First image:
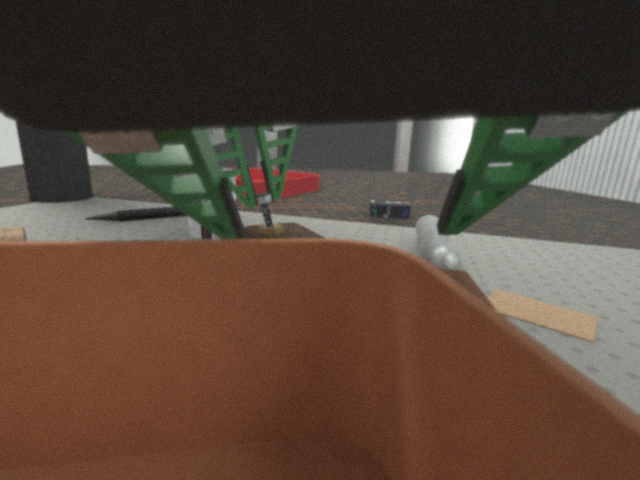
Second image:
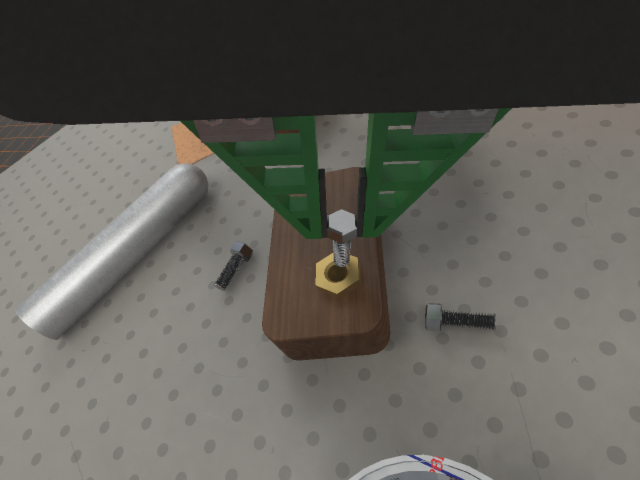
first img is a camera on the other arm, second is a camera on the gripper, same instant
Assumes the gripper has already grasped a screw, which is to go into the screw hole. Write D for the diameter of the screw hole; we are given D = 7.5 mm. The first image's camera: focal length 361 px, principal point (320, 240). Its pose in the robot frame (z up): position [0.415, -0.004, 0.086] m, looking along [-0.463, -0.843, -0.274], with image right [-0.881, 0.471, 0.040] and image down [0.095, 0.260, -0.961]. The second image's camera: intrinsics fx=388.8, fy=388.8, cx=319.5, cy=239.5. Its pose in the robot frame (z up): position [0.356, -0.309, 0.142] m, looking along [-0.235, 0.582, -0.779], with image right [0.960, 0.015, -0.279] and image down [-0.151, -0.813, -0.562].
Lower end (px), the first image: (269, 226)
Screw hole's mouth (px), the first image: (270, 226)
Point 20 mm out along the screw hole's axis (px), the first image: (270, 197)
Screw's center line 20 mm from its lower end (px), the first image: (263, 198)
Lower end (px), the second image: (341, 260)
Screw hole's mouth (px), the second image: (336, 271)
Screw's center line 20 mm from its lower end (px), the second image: (341, 226)
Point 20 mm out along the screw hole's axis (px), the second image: (321, 240)
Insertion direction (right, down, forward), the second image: [0.28, 0.56, 0.78]
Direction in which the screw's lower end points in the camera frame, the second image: [0.04, 0.58, 0.81]
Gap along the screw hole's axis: 1 mm
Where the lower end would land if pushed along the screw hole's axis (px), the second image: (342, 261)
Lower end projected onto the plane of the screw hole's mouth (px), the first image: (269, 227)
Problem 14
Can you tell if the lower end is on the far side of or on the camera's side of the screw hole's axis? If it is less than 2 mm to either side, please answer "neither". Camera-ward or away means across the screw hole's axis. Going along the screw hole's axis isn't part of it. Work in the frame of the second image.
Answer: Far side
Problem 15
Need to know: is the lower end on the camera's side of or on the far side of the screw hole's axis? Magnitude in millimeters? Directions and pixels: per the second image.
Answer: Far side, 3 mm
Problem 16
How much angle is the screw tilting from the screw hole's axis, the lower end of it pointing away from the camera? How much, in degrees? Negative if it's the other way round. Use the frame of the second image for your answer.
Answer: 5.0
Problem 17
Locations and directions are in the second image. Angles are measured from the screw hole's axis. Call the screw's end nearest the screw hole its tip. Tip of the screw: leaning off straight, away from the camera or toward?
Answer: Away
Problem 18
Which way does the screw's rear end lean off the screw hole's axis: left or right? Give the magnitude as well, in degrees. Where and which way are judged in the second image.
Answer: Right, 13.0 deg
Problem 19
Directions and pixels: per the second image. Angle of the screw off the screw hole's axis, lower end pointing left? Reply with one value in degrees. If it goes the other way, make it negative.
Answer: 13.0
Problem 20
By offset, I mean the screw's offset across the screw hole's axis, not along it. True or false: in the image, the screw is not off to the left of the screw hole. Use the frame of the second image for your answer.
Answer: True
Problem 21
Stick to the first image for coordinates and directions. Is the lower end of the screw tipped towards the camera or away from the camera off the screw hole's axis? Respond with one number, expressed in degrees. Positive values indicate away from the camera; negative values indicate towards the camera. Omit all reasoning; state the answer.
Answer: 4.9
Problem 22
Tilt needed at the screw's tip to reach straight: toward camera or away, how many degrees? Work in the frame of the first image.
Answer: Toward, 4.9°
